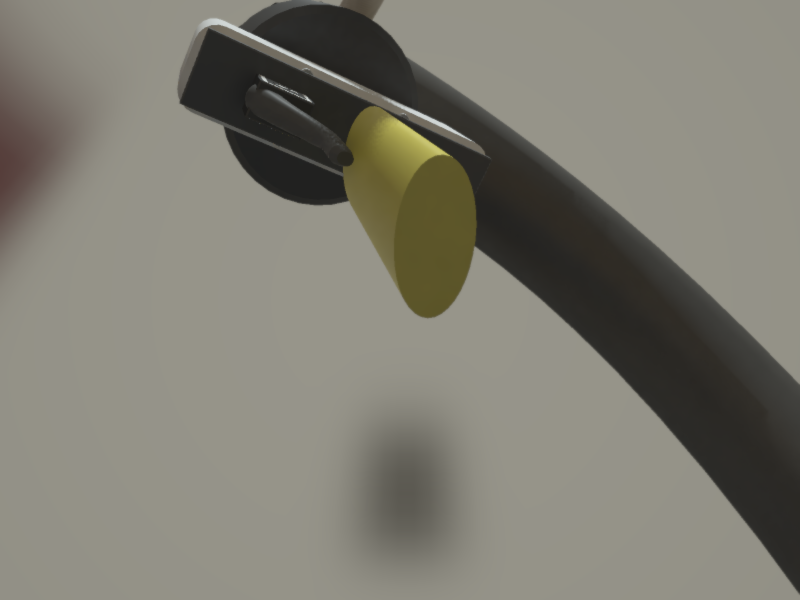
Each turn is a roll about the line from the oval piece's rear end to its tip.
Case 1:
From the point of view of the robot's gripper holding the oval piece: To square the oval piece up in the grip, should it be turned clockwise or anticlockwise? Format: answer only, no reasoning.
Anticlockwise
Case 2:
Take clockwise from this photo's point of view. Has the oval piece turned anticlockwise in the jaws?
Yes
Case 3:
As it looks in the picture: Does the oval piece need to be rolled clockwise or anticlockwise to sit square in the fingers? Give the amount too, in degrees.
Clockwise, 21 deg
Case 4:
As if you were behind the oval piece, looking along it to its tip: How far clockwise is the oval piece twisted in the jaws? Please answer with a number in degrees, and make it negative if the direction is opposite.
21
